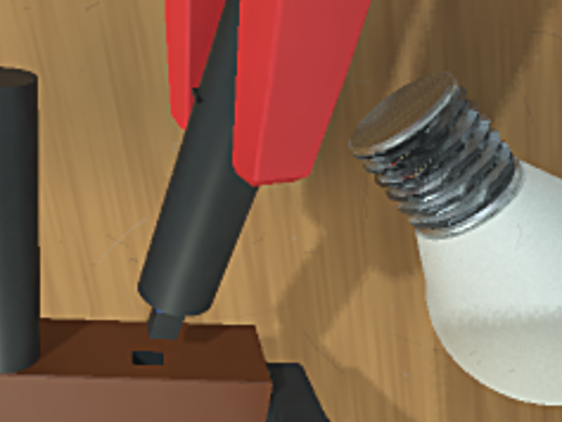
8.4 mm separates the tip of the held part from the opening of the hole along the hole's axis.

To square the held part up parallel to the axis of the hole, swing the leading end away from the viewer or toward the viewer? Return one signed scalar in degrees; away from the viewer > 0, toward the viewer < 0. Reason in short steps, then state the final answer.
If it were straight, the held part would be seen about 54° from end-on
It's seen about 47° from end-on
Its tail end leans 54 - 47 = 7° toward the viewer, so its leading end points away from the viewer
Answer: -7
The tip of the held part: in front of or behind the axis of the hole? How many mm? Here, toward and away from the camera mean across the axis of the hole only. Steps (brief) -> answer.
Leading end at (161, 332), hole at (147, 358)
Gap along the axis ≈ 8.4 mm
Pushed straight in, it lands at (158, 369)
Its miss has a component of 10.1 px toward the viewer
Scale that way ≈ 3.38 px/mm
Offset = 10.1 / 3.38 = 3.0 mm
Answer: In front, 3.0 mm
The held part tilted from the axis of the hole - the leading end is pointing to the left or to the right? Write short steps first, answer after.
Leading end at (161, 332)
30 mm back along its center line: (209, 197)
If it were straight, that would be at (174, 180)
The difference has a component of 35.2 px to the right
At about 6.32 px/mm, that's 35.2 / 6.32 = 5.6 mm
Its tail end leans asin(5.6 / 30) = 11° that way, so its leading end points to the left
Answer: Left
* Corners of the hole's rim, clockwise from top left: (131, 350), (162, 351), (164, 365), (131, 364)
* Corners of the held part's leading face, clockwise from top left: (145, 324), (173, 326), (176, 340), (148, 338)
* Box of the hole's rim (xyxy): [131, 350, 164, 365]
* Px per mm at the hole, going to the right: 5.3
